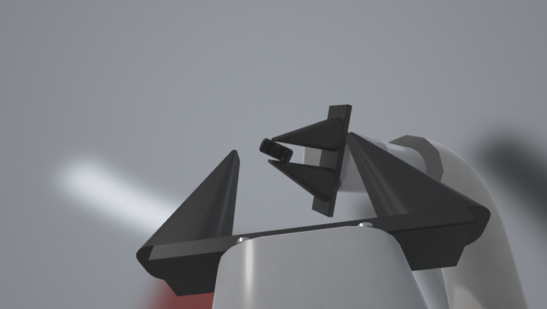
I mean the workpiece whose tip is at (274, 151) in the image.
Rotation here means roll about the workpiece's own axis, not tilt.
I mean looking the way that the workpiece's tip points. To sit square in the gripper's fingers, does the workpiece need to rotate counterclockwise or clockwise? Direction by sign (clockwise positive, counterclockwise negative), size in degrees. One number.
15

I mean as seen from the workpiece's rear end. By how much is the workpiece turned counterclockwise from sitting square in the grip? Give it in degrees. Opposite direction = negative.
15

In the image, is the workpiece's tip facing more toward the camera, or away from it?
Toward

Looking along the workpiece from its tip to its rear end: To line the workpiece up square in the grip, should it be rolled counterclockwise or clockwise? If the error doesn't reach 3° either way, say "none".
Counterclockwise
